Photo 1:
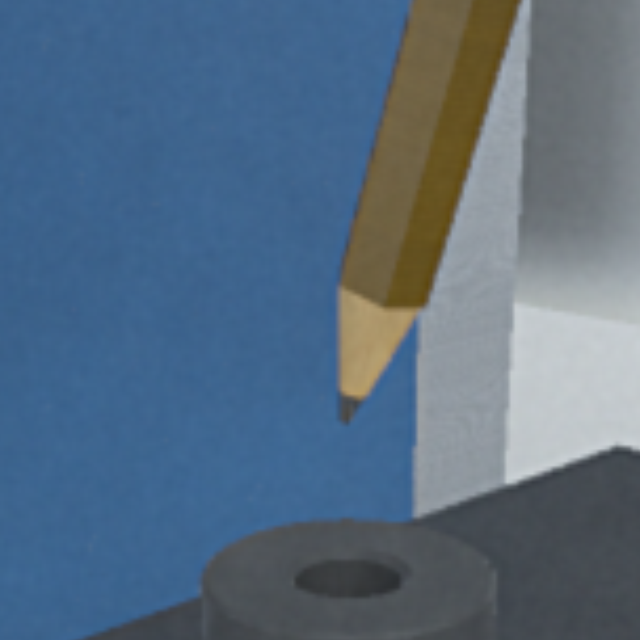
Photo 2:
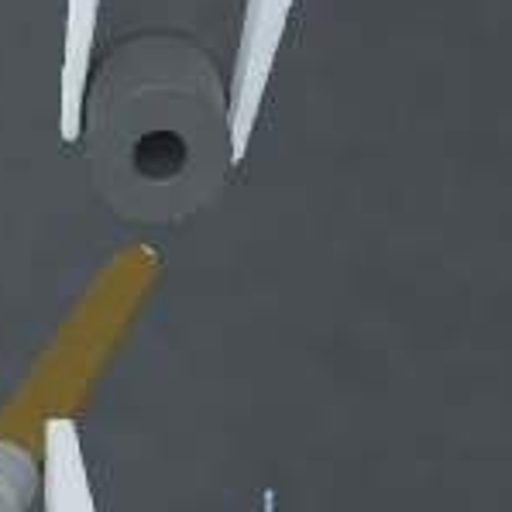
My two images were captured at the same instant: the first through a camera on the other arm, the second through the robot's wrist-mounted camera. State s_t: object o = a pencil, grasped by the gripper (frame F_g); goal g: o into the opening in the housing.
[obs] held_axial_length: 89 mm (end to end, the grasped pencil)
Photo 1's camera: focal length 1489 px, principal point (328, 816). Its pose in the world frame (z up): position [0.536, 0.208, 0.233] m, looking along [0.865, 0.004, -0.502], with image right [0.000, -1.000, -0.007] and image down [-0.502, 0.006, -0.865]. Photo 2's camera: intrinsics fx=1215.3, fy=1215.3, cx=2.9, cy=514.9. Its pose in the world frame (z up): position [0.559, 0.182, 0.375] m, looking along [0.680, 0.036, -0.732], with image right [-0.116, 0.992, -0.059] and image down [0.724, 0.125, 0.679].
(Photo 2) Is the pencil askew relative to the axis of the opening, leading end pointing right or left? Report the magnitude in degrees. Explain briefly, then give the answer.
Leading end at (148, 247)
50 mm back along its center line: (73, 365)
If it were straight, that would be at (160, 430)
The difference has a component of 80.2 px left
At about 7.79 px/mm, that's 80.2 / 7.79 = 10.3 mm
Its rear end leans asin(10.3 / 50) = 12° that way, so its leading end points right
Answer: 12° right
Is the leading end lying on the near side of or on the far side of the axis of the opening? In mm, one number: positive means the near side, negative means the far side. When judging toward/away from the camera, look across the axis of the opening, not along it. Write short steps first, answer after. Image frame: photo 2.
Photo 2: leading end at (148, 247), opening at (159, 157)
Photo 1: leading end at (344, 421), opening at (348, 572)
Let g be the gap along the axis, d the offset away from photo 2's camera, and s the offset to the right in photo 2
s ≈ -2.8 mm
In photo 2 it looks 13.7 mm out along the axis: 0.41 g + 0.91 d + 0.02 s = 13.7
In photo 1 it looks 12.2 mm out along the axis: 0.92 g + 0.38 d - 0.11 s = 12.2
Solving: g = 8.2 mm, d = 11.4 mm
Answer: -11.4
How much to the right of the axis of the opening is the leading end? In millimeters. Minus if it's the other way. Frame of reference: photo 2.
-2.8
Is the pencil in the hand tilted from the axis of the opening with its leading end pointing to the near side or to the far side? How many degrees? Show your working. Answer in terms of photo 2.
Leading end at (148, 247)
50 mm back along its center line: (73, 365)
If it were straight, that would be at (160, 430)
The difference has a component of 63.9 px to the near side
At about 6.41 px/mm, that's 63.9 / 6.41 = 10.0 mm
Its rear end leans asin(10.0 / 50) = 12° that way, so its leading end points to the far side
Answer: 12° to the far side
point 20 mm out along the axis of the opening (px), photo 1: (350, 310)
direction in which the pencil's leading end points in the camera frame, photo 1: [-0.25, 0.73, 0.63]
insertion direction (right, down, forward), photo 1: [0.00, 0.84, 0.54]
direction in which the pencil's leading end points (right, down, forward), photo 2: [0.29, -0.48, 0.83]
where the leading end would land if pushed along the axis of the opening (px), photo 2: (147, 224)
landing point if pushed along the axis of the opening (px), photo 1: (343, 516)
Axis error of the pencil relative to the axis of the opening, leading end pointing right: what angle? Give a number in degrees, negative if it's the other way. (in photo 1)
-15
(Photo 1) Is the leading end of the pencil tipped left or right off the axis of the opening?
left
